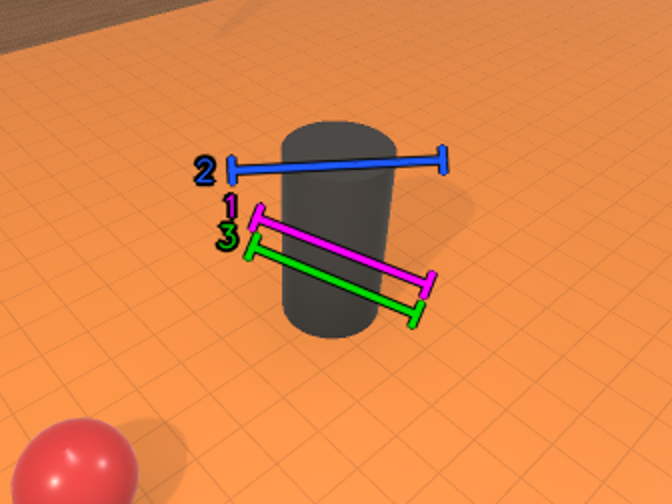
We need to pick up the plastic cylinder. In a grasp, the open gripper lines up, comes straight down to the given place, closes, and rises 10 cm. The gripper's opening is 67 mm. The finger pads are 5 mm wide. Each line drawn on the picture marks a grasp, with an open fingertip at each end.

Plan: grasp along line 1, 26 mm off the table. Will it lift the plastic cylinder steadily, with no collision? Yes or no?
Yes
